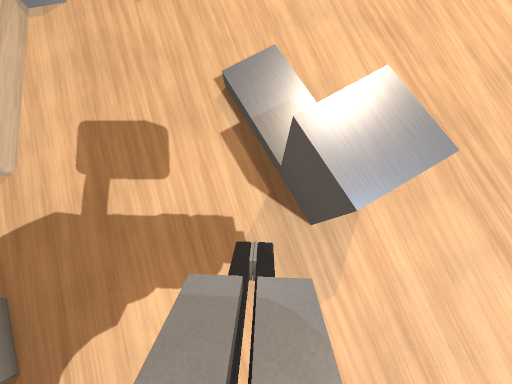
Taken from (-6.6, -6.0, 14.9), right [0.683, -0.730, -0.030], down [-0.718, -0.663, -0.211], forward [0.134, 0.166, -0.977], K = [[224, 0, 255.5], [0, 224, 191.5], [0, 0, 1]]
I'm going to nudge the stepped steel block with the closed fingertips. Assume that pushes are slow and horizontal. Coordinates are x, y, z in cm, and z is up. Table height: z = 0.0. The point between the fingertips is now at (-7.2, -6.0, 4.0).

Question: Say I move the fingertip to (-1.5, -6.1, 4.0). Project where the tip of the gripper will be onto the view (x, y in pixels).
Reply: (334, 167)

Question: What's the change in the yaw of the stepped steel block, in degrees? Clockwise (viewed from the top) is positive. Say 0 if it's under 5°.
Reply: -20
